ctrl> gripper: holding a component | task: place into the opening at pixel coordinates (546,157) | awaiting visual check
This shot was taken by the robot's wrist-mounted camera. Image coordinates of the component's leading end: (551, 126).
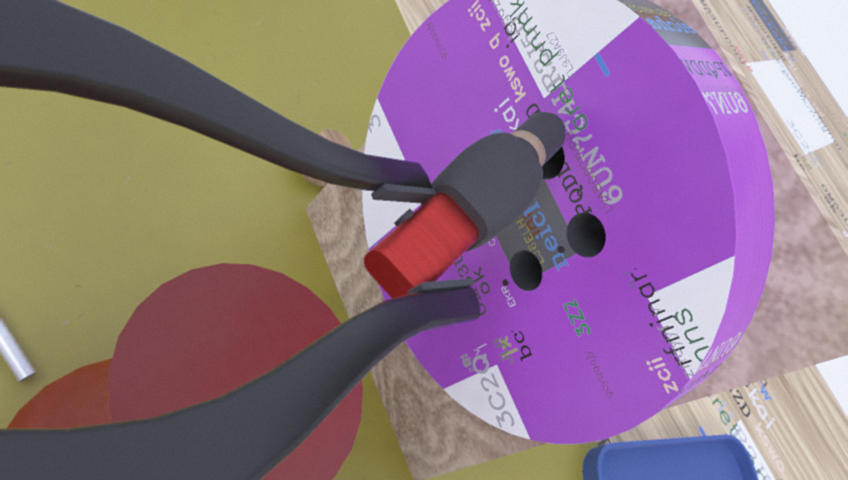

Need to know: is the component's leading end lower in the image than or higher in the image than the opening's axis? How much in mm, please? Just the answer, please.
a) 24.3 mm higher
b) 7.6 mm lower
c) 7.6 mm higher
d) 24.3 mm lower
c
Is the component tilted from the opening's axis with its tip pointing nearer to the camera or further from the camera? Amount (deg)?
5° further
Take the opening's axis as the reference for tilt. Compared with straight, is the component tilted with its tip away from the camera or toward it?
It's tilted with its tip away from the camera.
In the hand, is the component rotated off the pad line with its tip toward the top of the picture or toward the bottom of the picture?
Up
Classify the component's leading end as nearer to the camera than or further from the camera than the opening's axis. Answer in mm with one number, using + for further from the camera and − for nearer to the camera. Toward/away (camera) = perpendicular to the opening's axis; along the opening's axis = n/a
-5.5
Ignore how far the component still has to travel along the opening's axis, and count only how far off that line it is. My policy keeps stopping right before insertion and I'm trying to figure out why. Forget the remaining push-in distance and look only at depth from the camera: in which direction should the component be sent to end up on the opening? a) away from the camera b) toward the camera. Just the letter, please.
a
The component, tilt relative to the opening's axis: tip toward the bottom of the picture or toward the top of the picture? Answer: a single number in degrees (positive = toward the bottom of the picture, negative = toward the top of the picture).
-24
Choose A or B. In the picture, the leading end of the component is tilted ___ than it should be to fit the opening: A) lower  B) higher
B
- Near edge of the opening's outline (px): (564, 156)
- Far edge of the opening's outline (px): (528, 158)
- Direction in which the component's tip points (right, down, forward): [0.58, -0.54, 0.61]
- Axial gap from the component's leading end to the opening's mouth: 4.6 mm
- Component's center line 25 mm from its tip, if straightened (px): (482, 131)
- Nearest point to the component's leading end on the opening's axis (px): (535, 158)
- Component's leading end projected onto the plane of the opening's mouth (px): (562, 126)
